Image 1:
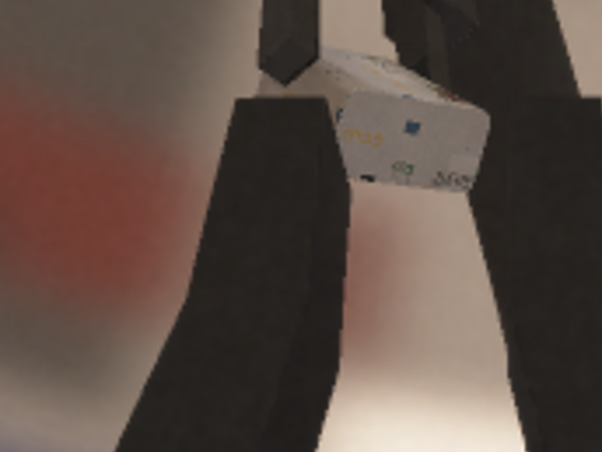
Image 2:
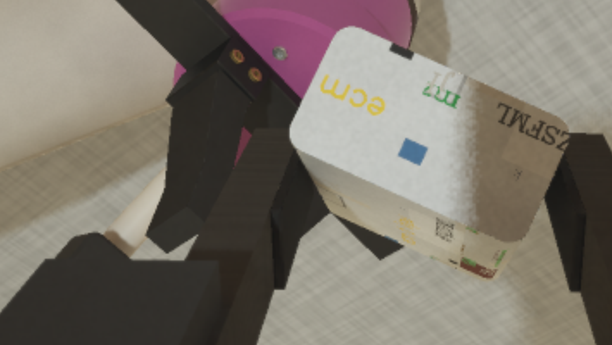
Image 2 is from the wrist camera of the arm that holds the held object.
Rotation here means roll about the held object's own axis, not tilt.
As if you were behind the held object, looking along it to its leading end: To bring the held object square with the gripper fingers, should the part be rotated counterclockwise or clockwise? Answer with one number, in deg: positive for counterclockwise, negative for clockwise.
23.9
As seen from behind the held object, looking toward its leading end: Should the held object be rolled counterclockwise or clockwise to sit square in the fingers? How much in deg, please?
counterclockwise, 23.9°
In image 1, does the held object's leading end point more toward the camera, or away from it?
toward
